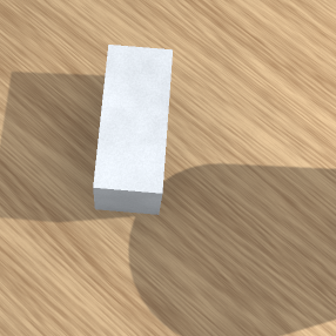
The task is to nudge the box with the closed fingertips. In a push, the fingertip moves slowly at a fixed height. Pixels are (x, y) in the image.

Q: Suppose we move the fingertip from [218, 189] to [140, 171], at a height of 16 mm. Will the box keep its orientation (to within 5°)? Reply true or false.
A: false
